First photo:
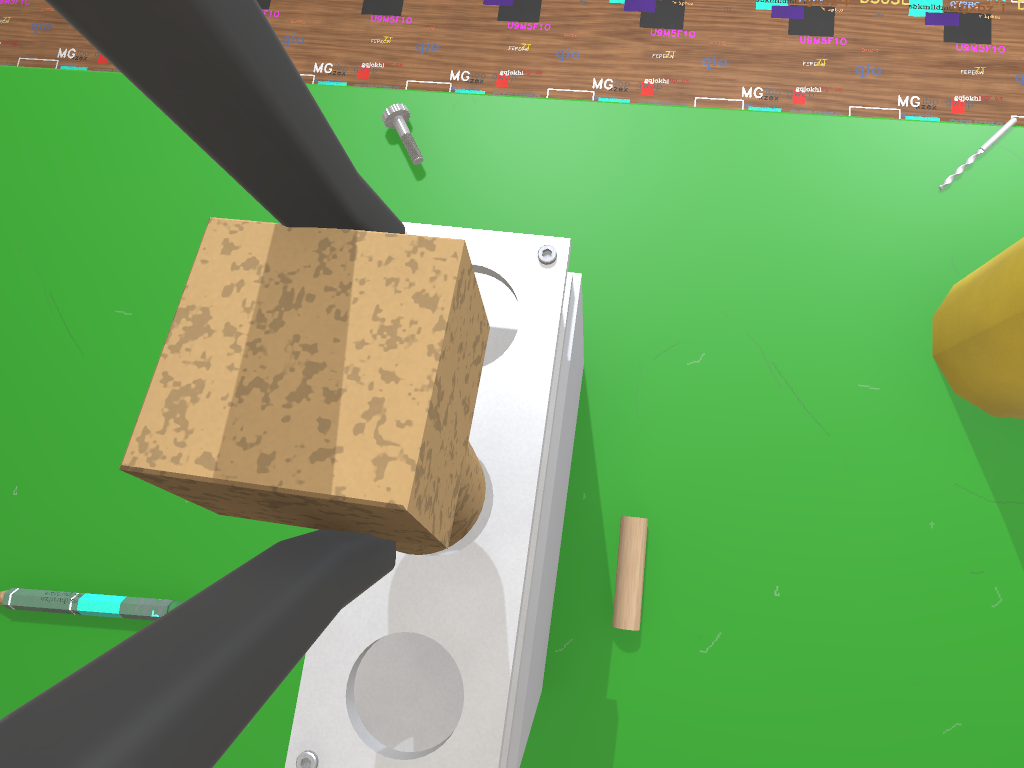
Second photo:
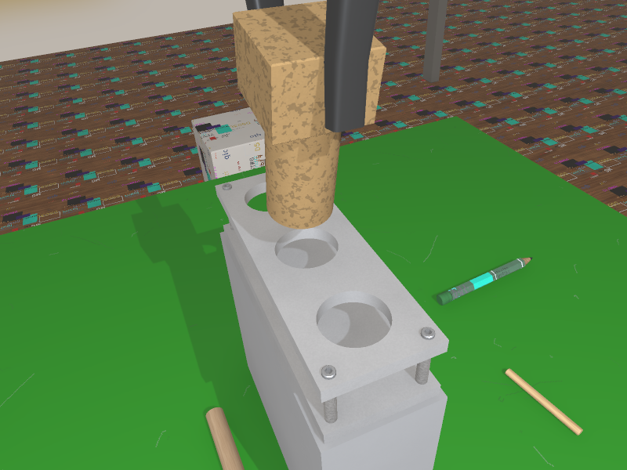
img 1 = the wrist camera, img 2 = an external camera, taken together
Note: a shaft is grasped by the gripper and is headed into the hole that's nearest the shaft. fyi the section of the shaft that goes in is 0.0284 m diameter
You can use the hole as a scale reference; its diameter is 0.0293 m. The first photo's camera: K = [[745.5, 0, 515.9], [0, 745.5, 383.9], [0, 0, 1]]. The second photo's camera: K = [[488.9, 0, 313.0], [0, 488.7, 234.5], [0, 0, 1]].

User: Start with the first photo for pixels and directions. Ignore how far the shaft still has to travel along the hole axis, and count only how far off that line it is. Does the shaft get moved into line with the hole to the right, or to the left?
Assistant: left
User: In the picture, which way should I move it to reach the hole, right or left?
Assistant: left
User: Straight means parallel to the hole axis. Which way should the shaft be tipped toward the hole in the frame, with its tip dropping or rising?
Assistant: rising
